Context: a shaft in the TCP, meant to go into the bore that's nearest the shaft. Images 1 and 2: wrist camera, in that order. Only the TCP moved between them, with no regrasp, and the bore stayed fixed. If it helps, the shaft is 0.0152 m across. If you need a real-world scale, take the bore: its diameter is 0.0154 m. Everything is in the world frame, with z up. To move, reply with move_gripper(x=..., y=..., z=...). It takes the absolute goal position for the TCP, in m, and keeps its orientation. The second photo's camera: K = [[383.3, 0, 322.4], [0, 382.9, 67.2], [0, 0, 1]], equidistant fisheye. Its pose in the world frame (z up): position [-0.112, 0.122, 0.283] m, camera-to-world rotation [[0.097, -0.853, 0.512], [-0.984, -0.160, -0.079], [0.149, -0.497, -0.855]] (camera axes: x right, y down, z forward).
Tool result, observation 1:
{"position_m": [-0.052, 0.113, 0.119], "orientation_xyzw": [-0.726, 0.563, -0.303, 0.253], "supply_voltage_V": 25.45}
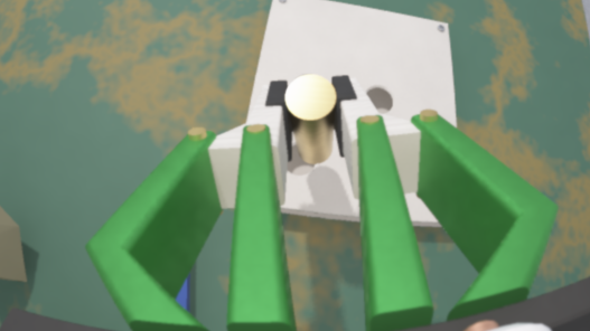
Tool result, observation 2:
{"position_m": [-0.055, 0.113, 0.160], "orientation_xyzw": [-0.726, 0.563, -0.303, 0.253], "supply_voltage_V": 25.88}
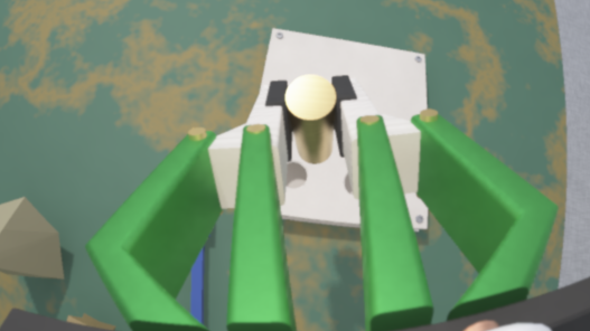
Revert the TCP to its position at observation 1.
move_gripper(x=-0.052, y=0.113, z=0.119)
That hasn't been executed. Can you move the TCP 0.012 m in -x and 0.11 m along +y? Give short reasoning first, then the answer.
Now at [-0.055, 0.113, 0.160]
Move by [-0.012, 0.110, 0.000]
x: -0.055 - 0.012 = -0.067
y: 0.113 + 0.110 = 0.223
z: 0.160 + 0.000 = 0.160
Answer: move_gripper(x=-0.067, y=0.223, z=0.160)
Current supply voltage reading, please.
25.88 V
